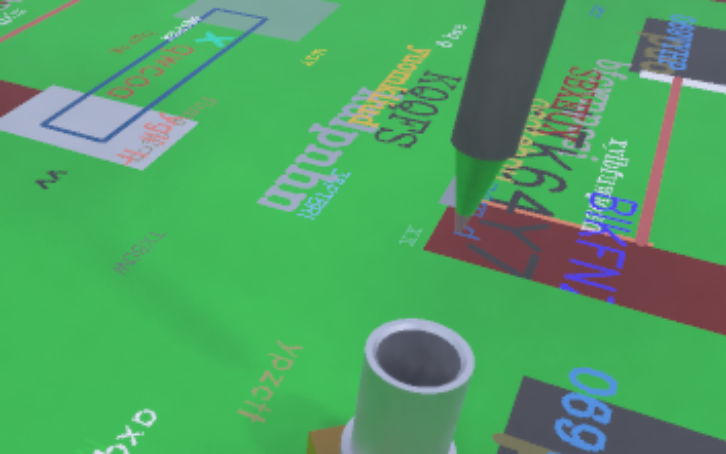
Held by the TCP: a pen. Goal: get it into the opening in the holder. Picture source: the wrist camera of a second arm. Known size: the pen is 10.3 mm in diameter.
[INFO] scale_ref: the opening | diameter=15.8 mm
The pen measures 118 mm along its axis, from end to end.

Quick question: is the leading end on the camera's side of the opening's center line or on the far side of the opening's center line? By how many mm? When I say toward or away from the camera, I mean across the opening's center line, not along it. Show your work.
Leading end at [458, 231], opening at [419, 354]
Gap along the axis ≈ 24.3 mm
Pushed straight in, it lands at [433, 336]
Its miss has a component of 20.5 px away from the camera
Scale that way ≈ 3.49 px/mm
Offset = 20.5 / 3.49 = 5.9 mm
=> 5.9 mm to the far side
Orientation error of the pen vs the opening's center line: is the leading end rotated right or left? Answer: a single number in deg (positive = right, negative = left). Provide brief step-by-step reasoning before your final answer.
Leading end at [458, 231]
30 mm back along its center line: [508, 59]
If it were straight, that would be at [499, 58]
The difference has a component of 8.6 px right
At about 7.18 px/mm, that's 8.6 / 7.18 = 1.2 mm
Its top leans asin(1.2 / 30) = 2° that way, so its leading end points left
=> -2
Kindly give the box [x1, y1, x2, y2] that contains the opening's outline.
[377, 326, 462, 384]
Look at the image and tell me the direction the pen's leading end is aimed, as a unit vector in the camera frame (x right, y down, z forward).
[-0.05, 0.72, 0.69]
